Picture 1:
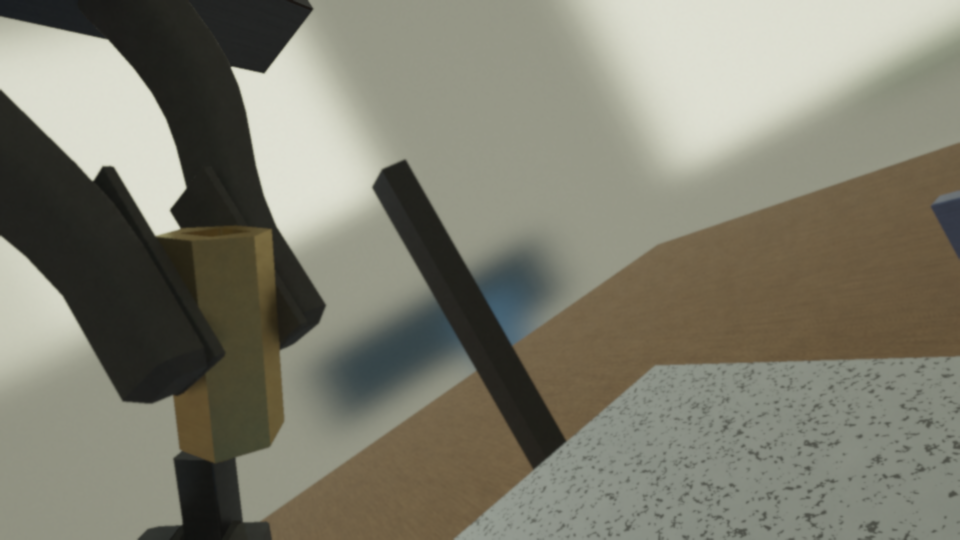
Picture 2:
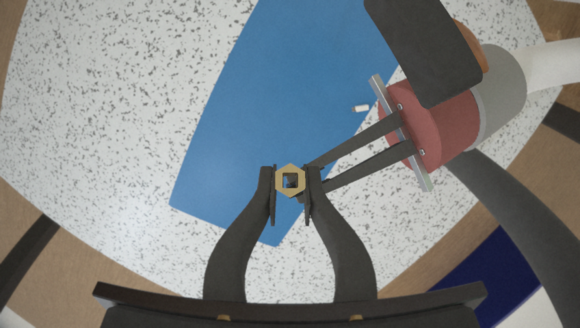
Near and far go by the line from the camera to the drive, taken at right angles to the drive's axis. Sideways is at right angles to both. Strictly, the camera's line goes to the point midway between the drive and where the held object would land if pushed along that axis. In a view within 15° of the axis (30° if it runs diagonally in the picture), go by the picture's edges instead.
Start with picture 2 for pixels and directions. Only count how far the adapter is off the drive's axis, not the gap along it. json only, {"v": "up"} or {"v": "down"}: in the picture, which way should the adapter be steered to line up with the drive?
{"v": "down"}
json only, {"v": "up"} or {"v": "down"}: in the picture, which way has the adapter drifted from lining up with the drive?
{"v": "up"}
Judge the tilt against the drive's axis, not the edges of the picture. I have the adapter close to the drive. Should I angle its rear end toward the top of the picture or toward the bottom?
Bottom
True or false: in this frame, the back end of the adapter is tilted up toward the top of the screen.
True
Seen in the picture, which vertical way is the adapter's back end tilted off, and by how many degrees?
Up, 2°
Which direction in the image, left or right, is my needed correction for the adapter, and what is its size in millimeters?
Right, 2 mm
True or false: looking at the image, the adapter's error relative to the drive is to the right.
False
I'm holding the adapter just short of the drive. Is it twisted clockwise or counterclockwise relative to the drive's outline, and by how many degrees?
Clockwise, 21 degrees.
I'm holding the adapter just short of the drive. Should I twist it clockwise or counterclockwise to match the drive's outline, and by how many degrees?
Counterclockwise, 21 degrees.
